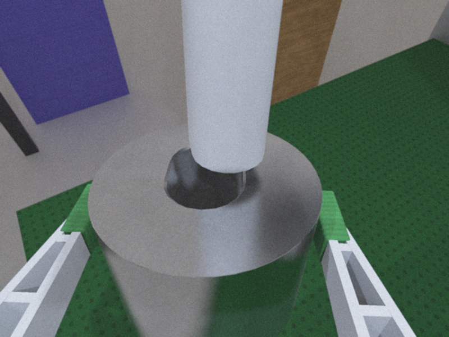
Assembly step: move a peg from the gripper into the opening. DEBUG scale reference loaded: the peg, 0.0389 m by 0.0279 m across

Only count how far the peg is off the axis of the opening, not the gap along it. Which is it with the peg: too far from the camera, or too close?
Too far from the camera, 7.9 mm.
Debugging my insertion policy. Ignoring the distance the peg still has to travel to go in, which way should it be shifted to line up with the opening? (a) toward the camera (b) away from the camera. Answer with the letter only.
a
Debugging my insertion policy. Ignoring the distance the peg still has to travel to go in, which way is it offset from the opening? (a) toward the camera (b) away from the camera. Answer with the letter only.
b
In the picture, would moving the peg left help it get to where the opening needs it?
Yes
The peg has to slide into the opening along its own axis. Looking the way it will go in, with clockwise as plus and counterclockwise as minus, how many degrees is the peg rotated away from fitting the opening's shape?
-14°
